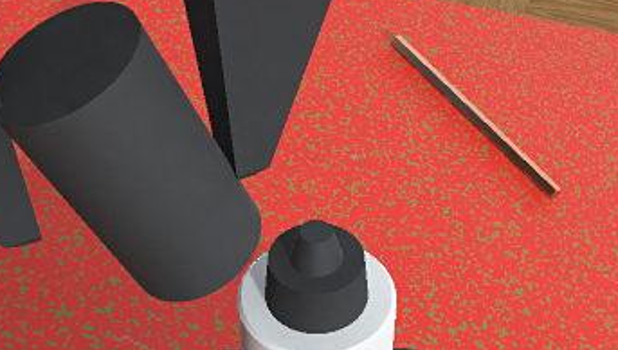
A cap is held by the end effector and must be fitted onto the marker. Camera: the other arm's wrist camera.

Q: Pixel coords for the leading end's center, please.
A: (197, 243)

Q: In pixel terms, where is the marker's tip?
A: (316, 231)

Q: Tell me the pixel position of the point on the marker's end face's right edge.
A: (332, 229)

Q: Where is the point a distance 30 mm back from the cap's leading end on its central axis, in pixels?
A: (65, 65)

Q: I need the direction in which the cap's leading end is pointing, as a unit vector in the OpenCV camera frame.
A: [0.34, 0.60, 0.72]

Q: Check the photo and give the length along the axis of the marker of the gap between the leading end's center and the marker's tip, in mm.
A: 5 mm

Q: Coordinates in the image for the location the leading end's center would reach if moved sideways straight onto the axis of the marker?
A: (315, 205)

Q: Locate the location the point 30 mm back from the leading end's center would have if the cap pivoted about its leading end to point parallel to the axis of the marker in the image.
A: (168, 30)

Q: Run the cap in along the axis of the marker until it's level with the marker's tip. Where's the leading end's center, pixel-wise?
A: (201, 269)

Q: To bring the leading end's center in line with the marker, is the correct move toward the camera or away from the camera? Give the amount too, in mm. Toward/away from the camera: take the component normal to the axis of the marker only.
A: away, 5 mm

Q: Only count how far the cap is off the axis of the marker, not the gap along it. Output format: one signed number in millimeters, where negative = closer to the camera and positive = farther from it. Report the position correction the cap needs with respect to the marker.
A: 5

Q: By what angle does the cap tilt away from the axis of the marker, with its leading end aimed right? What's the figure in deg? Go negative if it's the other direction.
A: 20

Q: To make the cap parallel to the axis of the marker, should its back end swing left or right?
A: right

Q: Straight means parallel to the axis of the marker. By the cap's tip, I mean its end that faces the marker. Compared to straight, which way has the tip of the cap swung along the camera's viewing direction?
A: Away from the camera

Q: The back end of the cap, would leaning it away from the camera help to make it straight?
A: Yes
